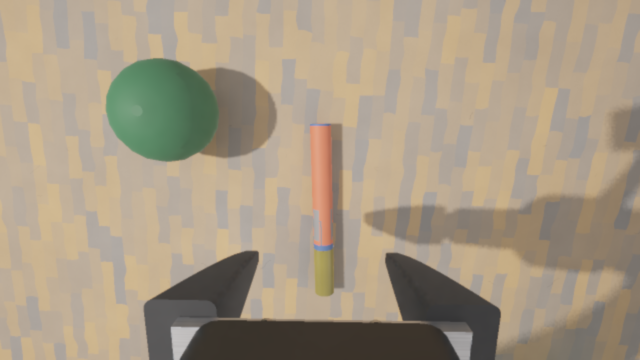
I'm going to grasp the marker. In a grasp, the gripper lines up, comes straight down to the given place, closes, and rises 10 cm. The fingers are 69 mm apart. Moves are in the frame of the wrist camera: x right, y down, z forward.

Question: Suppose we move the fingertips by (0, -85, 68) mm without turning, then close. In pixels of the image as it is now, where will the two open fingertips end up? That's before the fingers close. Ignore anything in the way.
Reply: (276, 123) and (366, 124)

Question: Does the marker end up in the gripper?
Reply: Yes

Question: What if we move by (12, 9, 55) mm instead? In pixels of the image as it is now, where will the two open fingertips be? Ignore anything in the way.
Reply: (290, 249) and (386, 251)

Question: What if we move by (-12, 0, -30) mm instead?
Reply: (218, 272) and (371, 274)
